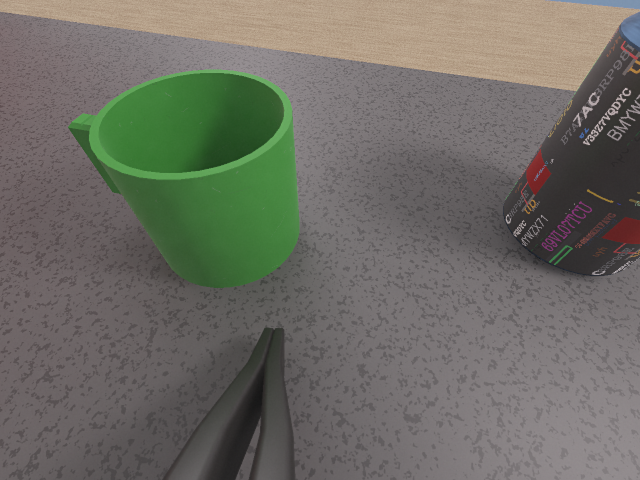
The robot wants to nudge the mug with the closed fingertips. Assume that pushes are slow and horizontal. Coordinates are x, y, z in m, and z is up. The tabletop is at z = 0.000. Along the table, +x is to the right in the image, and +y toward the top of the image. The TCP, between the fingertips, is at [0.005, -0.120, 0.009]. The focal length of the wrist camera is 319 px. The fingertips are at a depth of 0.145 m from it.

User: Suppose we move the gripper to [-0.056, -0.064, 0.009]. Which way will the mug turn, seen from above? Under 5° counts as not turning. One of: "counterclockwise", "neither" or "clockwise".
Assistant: clockwise

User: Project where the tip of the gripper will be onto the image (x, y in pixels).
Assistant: [175, 247]
